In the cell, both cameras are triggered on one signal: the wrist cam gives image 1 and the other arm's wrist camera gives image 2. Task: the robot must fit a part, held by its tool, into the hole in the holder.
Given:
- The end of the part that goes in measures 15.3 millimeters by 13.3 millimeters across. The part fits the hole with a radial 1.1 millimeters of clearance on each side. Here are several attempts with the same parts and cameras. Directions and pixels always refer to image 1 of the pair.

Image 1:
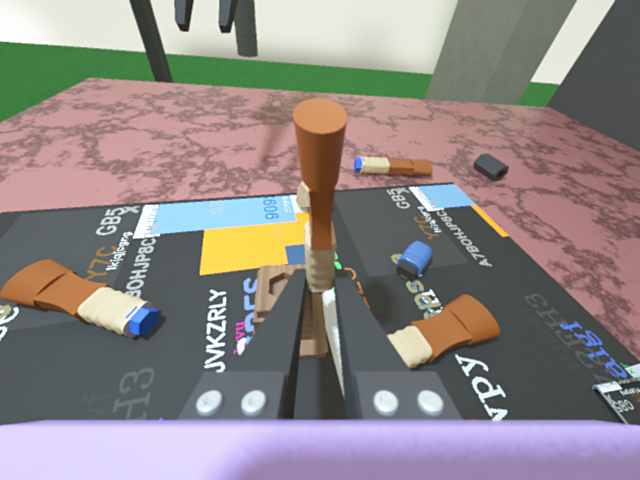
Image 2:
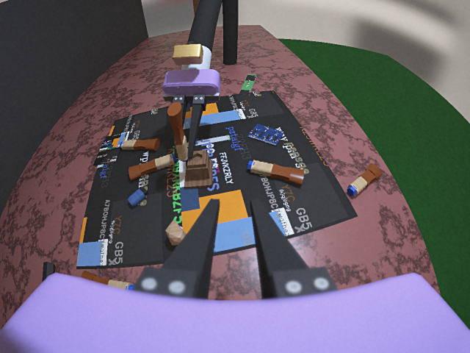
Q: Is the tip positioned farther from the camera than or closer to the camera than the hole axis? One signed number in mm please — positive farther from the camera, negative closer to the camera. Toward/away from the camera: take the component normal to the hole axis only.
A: 2
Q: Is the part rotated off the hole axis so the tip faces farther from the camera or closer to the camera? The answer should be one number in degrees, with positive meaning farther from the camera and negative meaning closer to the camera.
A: -1
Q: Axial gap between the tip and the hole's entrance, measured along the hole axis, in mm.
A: 1 mm

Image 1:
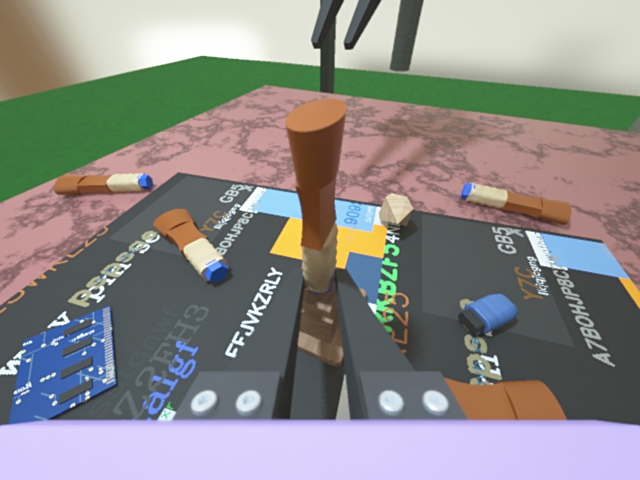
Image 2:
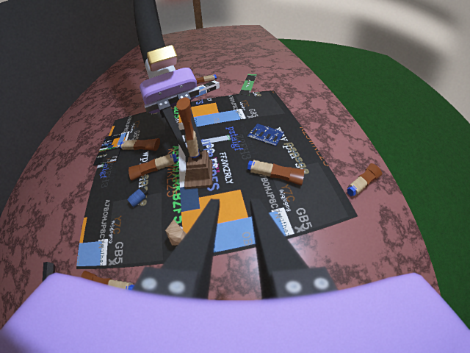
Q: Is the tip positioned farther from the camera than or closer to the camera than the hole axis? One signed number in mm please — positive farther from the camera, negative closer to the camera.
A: -3
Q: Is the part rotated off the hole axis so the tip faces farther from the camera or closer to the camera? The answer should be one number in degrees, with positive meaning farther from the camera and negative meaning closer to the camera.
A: 0
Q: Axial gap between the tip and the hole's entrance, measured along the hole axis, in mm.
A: 4 mm

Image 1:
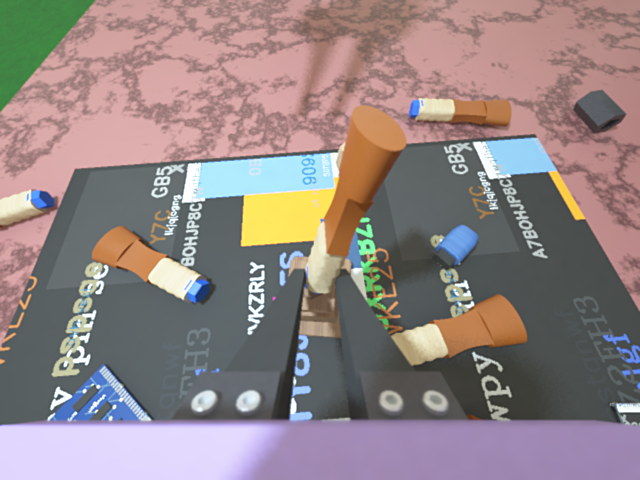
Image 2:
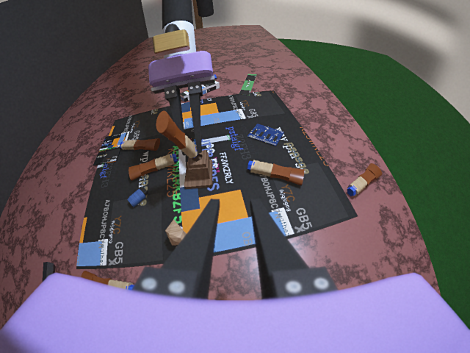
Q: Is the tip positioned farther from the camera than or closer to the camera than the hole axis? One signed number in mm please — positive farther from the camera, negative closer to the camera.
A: -2
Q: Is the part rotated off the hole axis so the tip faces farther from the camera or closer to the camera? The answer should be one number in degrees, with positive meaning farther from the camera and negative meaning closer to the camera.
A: -16
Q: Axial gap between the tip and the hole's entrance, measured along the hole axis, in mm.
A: 7 mm
